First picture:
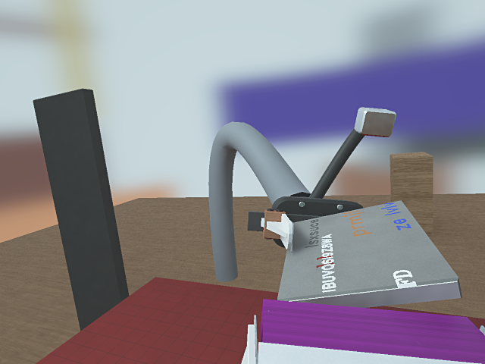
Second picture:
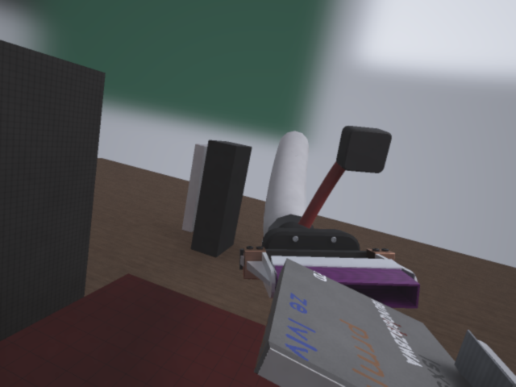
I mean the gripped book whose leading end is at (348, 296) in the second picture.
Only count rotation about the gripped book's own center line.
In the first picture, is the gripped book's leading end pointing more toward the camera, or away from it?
toward
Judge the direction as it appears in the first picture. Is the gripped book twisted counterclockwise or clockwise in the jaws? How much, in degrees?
counterclockwise, 22.0°
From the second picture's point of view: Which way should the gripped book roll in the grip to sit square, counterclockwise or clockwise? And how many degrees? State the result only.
counterclockwise, 22.0°
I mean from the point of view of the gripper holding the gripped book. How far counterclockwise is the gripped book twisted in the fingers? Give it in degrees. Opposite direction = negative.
-22.0
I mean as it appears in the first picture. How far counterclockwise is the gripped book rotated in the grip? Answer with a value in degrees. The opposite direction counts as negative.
22.0
